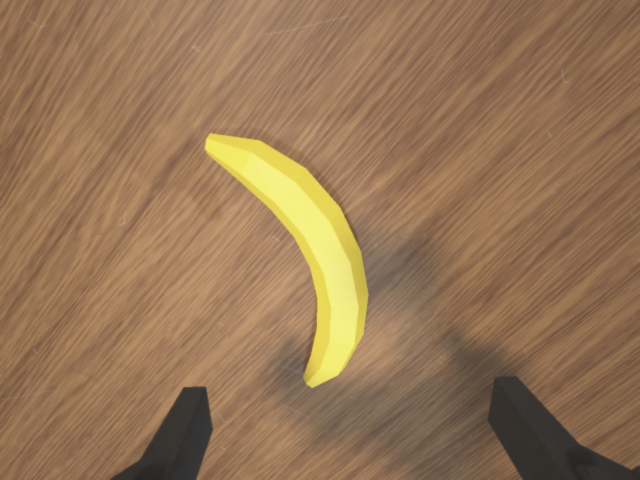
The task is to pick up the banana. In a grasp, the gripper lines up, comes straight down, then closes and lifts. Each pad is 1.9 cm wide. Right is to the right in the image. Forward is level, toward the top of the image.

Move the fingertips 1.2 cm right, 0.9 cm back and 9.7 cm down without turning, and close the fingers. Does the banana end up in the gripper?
Yes.
